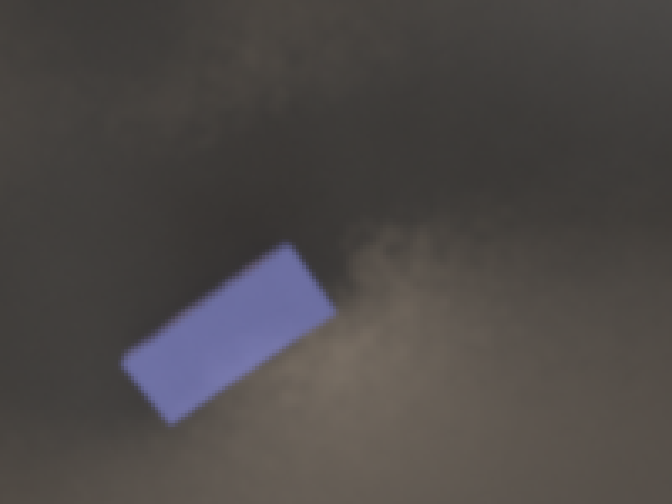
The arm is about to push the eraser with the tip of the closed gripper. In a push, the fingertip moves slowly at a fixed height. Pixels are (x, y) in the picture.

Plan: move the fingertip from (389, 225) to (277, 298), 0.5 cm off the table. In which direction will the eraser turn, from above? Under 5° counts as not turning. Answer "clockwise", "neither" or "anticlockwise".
neither
